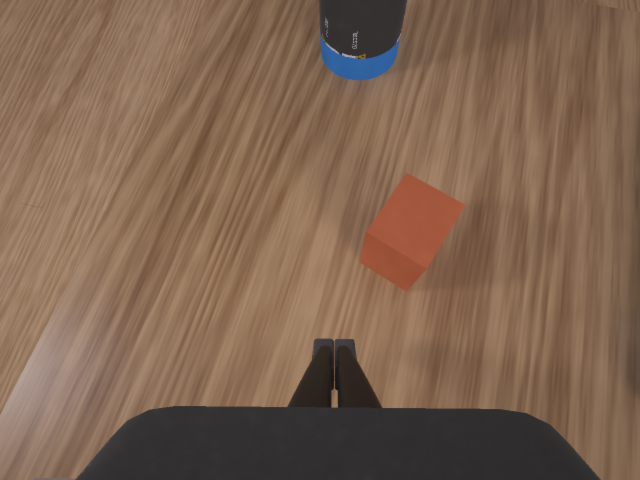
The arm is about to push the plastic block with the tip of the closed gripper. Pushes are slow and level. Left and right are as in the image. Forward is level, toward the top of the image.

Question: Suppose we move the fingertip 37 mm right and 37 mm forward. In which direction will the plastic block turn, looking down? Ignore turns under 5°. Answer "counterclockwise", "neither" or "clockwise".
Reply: counterclockwise
